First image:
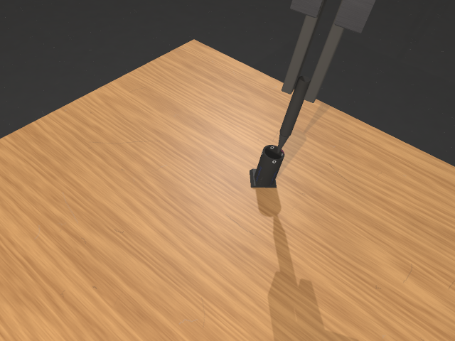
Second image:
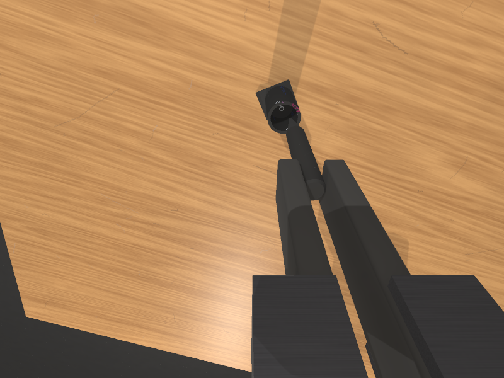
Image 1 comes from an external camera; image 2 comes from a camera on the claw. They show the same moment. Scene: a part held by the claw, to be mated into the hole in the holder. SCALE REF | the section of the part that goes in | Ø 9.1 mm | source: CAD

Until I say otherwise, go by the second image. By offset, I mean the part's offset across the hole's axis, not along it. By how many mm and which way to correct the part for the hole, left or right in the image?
3.5 mm left
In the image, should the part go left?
Yes
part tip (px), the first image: (278, 152)
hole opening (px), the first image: (273, 152)
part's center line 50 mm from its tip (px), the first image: (293, 109)
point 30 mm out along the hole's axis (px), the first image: (282, 128)
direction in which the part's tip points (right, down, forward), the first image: [-0.17, 0.68, 0.71]
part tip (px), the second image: (290, 119)
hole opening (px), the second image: (284, 118)
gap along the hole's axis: 2.1 mm
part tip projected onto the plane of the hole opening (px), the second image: (290, 117)
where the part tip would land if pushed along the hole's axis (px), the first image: (277, 154)
